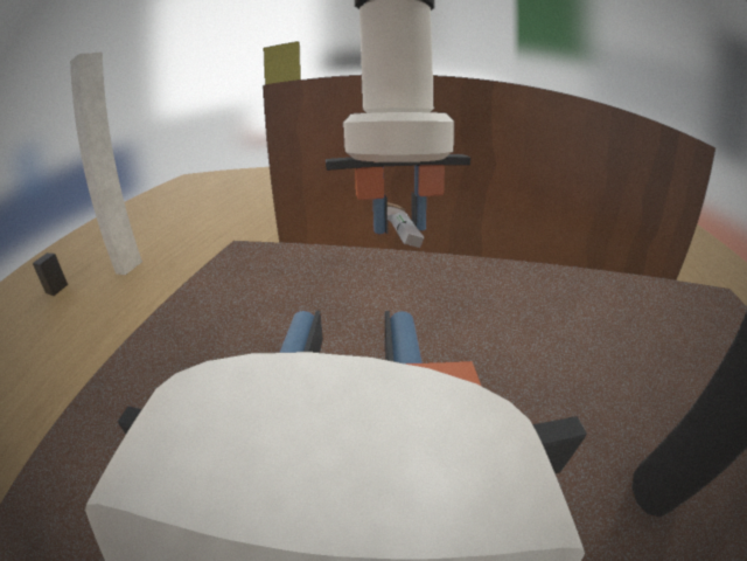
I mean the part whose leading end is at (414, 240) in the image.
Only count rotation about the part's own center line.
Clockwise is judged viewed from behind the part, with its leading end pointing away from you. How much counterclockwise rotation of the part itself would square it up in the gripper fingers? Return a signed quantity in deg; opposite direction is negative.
-19.9

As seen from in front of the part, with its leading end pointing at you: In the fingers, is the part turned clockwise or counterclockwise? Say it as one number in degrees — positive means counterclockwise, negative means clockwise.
-19.9
